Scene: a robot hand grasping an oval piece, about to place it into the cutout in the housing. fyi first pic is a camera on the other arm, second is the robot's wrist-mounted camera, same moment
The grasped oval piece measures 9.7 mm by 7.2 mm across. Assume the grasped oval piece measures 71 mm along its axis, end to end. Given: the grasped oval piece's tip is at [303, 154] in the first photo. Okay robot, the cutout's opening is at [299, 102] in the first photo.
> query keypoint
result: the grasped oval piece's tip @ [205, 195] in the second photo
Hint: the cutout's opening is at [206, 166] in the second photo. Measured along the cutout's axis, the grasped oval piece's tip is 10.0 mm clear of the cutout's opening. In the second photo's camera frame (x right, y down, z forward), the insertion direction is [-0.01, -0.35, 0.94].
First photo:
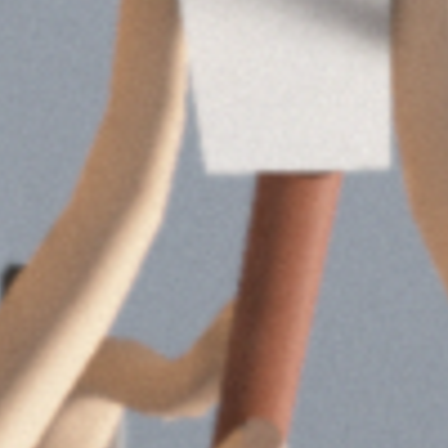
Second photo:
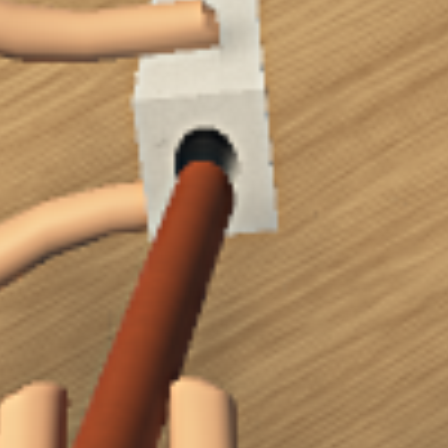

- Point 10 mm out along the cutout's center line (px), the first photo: [303, 153]
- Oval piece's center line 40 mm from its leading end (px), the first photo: [259, 379]
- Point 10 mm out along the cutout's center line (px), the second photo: [205, 195]
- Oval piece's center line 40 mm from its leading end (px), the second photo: [128, 411]
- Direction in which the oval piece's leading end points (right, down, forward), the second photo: [0.16, -0.52, 0.84]
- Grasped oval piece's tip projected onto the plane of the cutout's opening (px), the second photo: [206, 166]
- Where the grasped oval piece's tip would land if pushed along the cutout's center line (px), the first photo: [299, 102]
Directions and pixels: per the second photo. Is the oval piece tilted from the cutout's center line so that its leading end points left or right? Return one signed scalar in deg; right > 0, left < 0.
9.7
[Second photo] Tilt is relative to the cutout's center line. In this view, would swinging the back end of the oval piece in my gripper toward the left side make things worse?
Yes
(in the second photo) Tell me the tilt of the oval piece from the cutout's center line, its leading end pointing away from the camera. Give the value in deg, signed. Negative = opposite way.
-11.4
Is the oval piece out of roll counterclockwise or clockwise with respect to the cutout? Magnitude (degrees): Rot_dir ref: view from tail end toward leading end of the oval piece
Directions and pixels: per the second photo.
Clockwise, 3.0 degrees
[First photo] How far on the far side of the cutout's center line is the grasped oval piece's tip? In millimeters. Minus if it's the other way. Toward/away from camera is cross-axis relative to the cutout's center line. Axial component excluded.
0.0
